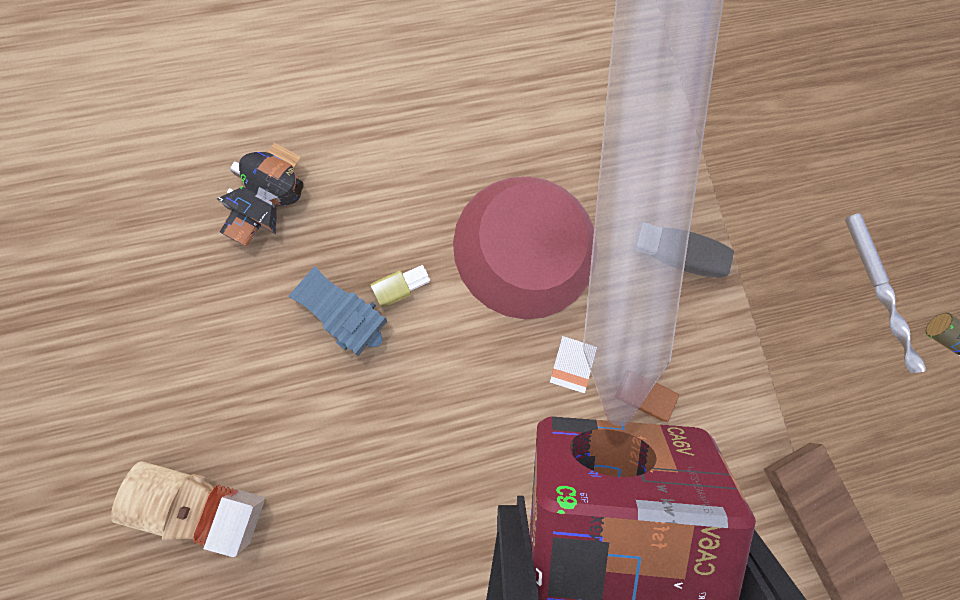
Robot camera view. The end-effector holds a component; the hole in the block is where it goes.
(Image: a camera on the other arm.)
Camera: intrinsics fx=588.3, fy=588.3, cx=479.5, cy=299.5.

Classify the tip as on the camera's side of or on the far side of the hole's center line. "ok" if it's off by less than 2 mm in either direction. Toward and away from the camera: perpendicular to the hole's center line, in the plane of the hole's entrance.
ok
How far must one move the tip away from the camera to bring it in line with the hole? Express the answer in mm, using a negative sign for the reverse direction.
-0.2
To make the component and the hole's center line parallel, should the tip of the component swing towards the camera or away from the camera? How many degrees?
0 degrees
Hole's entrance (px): (612, 451)
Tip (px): (618, 420)
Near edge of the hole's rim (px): (609, 475)
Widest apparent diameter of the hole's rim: 87 px
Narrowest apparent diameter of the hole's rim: 45 px
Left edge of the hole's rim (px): (570, 444)
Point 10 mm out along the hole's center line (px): (616, 415)
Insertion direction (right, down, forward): [-0.03, 0.95, 0.32]
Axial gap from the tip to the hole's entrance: 8.6 mm
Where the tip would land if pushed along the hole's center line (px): (614, 451)
